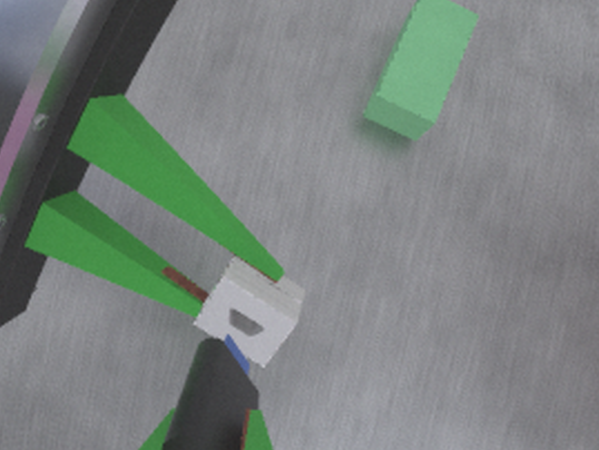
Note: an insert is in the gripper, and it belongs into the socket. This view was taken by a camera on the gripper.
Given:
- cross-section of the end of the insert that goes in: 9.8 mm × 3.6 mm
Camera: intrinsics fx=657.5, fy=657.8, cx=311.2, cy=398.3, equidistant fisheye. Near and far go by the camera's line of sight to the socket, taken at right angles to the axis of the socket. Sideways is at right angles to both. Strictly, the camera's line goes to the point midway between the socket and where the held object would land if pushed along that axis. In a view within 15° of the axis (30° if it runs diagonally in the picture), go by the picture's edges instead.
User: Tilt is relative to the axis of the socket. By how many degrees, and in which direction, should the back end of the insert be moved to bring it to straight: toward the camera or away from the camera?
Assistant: 3.8°, away from the camera
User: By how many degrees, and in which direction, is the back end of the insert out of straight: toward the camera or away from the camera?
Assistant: 3.8°, toward the camera
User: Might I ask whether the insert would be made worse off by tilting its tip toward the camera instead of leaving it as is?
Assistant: No
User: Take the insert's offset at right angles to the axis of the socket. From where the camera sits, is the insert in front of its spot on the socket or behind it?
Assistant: in front
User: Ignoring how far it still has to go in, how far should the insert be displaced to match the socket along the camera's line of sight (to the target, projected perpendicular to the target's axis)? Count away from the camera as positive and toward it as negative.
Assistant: +2.6 mm
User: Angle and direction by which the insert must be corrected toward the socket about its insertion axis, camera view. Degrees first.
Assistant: 26.9° counterclockwise
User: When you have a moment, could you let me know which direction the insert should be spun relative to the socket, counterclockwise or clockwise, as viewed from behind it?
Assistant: Counterclockwise
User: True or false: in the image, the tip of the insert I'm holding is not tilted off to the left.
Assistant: False
